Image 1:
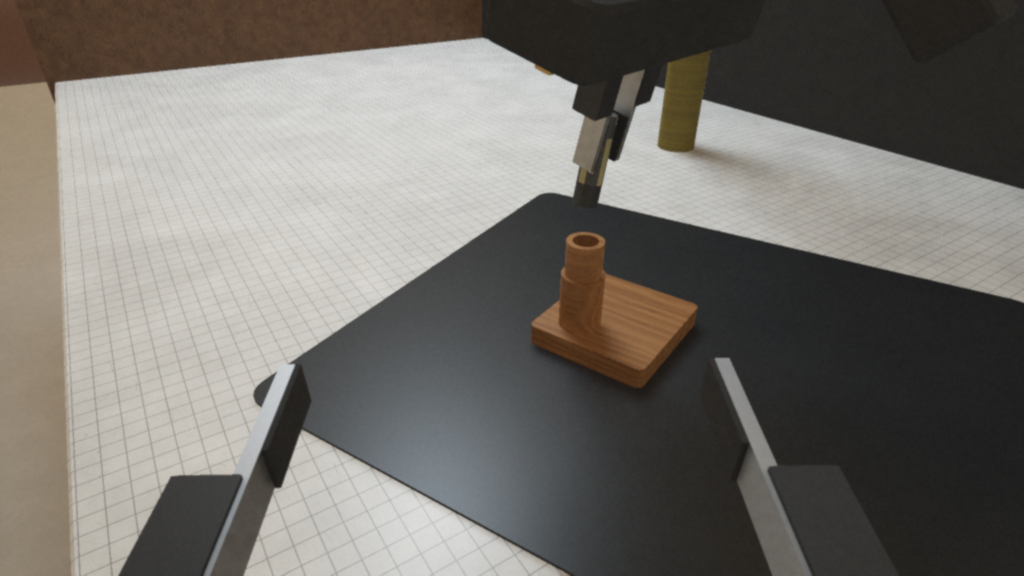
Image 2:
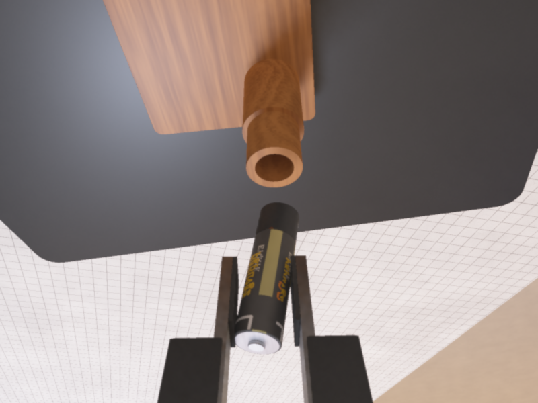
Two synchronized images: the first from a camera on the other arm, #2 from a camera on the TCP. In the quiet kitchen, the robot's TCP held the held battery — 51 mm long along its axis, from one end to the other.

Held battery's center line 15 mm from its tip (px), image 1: (590, 178)
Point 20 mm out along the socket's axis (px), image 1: (588, 208)
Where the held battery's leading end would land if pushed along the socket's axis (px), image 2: (278, 171)
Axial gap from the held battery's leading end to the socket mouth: 0.022 m
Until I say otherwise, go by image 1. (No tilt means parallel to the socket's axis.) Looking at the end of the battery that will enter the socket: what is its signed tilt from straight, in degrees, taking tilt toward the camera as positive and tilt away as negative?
6°
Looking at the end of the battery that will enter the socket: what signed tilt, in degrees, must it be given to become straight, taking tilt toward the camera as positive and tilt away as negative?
-6°
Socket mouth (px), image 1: (585, 240)
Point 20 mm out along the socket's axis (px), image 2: (275, 207)
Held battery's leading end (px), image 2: (279, 215)
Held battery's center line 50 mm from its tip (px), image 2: (256, 343)
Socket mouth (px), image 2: (274, 168)
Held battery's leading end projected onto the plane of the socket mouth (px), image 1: (581, 240)
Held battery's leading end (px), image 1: (584, 204)
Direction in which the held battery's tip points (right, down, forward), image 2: [0.15, -0.71, 0.69]
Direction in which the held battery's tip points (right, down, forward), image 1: [-0.15, 0.88, 0.45]
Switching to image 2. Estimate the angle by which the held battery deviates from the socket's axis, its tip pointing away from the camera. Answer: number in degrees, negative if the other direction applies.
4
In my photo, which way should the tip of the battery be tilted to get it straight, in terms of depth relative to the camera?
Toward the camera
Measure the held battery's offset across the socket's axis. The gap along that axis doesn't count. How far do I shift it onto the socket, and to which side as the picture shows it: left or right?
1 mm to the left
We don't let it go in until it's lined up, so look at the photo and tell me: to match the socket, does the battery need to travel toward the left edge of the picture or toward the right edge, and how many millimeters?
Toward the left edge, 1 mm
